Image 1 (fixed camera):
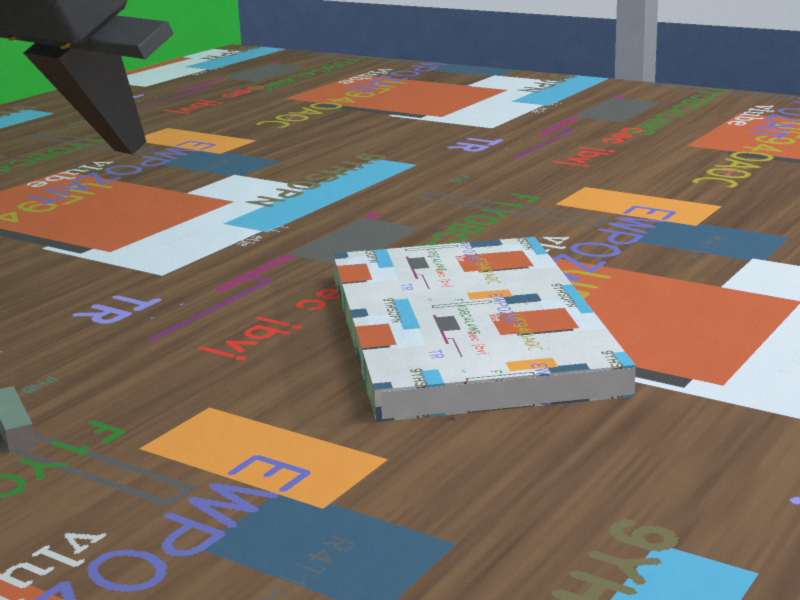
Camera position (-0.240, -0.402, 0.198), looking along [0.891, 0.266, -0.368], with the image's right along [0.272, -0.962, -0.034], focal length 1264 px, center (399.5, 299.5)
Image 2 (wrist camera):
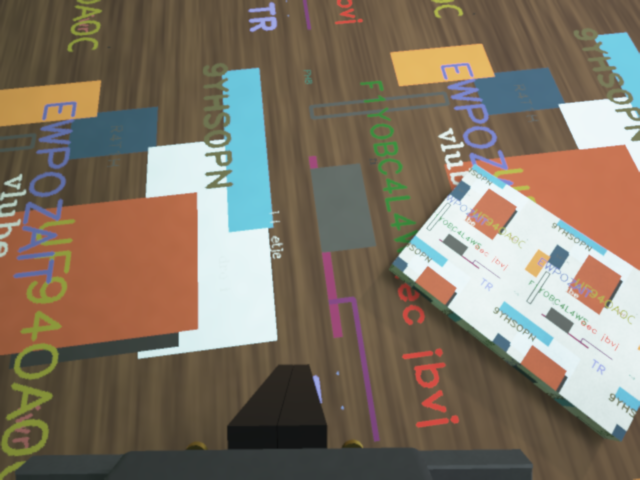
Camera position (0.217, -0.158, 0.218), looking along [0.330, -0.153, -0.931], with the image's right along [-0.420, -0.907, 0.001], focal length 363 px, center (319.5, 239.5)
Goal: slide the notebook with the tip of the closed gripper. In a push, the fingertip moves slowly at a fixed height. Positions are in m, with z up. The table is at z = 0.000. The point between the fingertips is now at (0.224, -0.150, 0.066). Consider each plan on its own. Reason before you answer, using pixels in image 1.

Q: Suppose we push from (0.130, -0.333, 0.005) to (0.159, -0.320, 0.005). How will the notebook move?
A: Center of mass: (466, 316)
Path: (522, 421) to (501, 381)
Looking along the push, its line passes 0.001 m right of the center of mass.
That leaves almost no lever to turn it.
Answer: It slides along with almost no turn.

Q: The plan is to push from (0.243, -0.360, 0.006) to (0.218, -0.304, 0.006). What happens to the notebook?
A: Center of mass: (466, 316)
Path: (640, 301) to (492, 314)
Looking along the push, its line passes 0.001 m right of the center of mass.
That leaves almost no lever to turn it.
Answer: It slides along with almost no turn.

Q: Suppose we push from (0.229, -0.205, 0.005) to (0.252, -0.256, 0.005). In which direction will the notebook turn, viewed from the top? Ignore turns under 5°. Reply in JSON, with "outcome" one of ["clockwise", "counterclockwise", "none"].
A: Center of mass: (466, 316)
Path: (269, 288) to (399, 277)
Looking along the push, its line passes 0.053 m left of the center of mass.
Pushing on the left turns it clockwise.
Answer: {"outcome": "clockwise"}
